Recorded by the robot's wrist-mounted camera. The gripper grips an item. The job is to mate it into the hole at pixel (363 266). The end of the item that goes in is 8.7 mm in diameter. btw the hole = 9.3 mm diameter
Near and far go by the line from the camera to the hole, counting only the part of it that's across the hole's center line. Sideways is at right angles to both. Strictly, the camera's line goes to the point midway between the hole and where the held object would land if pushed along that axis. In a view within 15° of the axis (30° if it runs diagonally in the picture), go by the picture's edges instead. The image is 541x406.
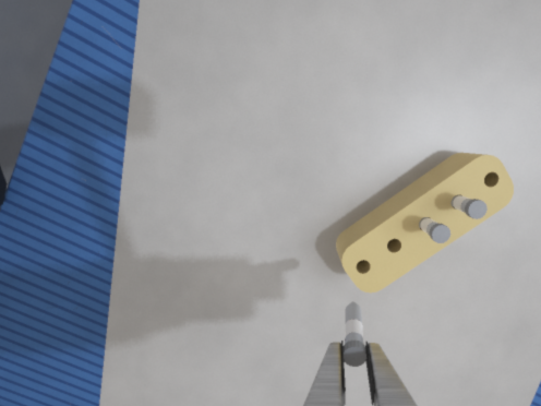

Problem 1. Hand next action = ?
Tilt the item's back end 9° to the right and 2° toward the viewer, pivoting on its tip. Move the item 14 mm to the right and 4 mm toward the viewer. Then push it straight in.
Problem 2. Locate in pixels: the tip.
[353, 303]
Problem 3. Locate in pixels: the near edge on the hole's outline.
[360, 260]
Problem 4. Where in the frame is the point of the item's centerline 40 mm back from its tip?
[354, 345]
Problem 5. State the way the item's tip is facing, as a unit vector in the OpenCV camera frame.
[0.07, -0.37, 0.93]
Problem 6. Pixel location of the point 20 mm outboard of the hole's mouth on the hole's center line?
[368, 277]
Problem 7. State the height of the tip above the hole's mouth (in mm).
37 mm
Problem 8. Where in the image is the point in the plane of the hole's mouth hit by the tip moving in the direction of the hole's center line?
[345, 280]
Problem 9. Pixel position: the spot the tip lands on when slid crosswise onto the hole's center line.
[374, 287]
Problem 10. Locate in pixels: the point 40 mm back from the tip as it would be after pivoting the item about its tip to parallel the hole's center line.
[365, 338]
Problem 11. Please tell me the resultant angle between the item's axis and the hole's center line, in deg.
9°
